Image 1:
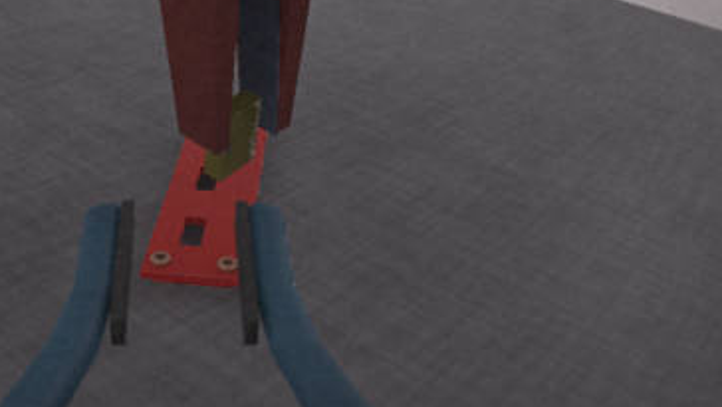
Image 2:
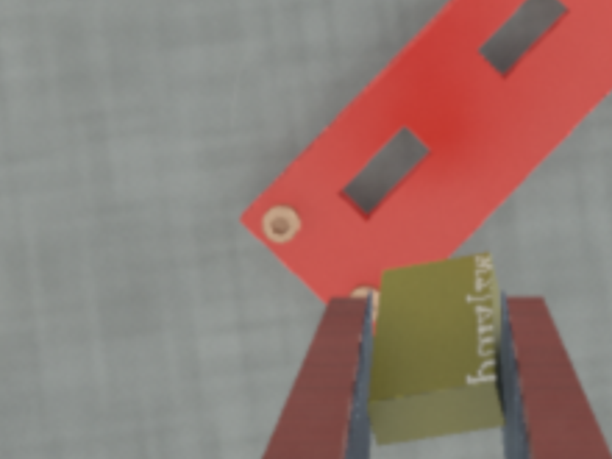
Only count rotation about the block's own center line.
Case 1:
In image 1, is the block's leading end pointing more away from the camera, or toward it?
away

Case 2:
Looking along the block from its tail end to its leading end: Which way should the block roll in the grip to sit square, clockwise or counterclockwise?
clockwise

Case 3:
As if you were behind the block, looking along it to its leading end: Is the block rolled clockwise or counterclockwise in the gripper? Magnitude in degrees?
13° counterclockwise

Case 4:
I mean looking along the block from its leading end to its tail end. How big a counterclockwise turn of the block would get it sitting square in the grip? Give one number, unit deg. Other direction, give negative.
13
